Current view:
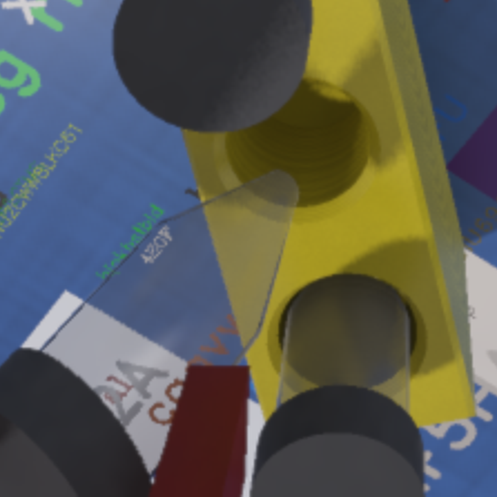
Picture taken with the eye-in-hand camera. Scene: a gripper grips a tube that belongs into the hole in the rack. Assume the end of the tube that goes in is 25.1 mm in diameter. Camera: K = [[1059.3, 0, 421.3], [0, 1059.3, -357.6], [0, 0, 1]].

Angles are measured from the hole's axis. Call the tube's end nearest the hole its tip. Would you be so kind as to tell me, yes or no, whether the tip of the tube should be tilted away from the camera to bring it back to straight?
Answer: Yes
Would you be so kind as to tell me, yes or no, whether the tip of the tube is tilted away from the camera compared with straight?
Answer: No
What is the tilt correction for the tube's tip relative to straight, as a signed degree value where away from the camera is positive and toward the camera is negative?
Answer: +16°
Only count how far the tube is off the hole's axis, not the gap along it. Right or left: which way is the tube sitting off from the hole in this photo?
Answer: left
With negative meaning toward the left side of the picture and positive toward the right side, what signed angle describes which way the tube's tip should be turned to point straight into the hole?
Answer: -30°
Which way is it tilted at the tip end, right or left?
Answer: right
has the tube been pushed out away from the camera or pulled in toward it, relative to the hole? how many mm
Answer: pushed out away from the camera, 1.7 mm
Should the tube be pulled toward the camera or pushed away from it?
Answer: pulled
